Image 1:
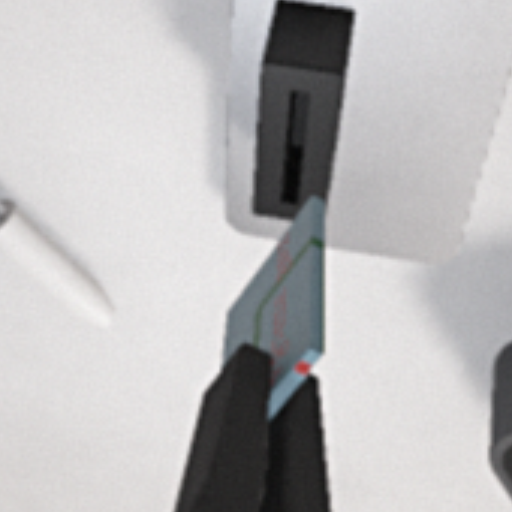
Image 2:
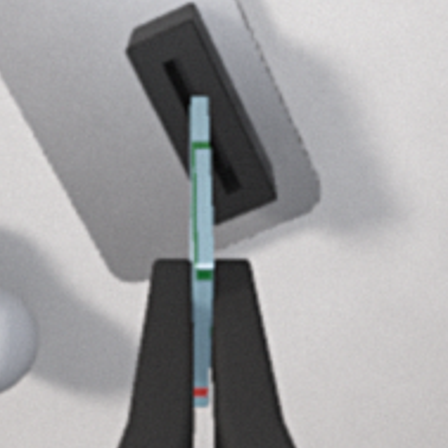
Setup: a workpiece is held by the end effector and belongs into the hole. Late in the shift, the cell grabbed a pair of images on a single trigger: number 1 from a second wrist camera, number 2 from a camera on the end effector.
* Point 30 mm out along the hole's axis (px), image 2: [200, 202]
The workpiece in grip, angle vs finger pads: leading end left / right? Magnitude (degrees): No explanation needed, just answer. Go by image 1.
0°
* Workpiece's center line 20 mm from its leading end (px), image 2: [200, 267]
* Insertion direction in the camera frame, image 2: [0.01, -0.34, 0.94]
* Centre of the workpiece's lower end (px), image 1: [274, 258]
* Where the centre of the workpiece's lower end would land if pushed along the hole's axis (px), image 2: [200, 121]
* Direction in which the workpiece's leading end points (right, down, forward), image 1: [0.02, -0.62, 0.79]
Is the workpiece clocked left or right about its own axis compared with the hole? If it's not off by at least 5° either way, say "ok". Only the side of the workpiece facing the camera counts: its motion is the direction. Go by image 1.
Right
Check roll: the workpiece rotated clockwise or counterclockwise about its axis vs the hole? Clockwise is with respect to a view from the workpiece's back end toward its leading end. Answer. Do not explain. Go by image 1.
Clockwise
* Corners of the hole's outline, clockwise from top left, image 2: [161, 63], [178, 55], [243, 188], [226, 195]
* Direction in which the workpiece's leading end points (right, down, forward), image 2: [-0.02, -0.60, 0.80]
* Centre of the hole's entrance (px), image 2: [203, 127]
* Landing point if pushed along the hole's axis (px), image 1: [294, 155]
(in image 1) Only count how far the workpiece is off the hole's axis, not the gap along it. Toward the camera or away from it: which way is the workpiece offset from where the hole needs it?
Away
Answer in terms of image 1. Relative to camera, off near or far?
Far
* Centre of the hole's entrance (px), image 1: [294, 150]
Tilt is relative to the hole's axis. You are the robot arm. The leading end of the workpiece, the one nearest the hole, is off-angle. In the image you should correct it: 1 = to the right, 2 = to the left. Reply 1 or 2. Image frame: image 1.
1
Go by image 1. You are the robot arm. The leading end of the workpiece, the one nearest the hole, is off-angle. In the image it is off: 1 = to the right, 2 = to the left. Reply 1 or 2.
2
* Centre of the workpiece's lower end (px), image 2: [198, 167]
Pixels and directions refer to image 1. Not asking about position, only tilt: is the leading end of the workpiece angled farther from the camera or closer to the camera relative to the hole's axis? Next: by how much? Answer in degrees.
16° farther
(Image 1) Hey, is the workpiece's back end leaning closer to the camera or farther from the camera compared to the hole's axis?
Closer
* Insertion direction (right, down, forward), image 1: [0.14, -0.80, 0.59]
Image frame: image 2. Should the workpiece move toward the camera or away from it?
away
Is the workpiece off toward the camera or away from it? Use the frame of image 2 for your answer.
toward
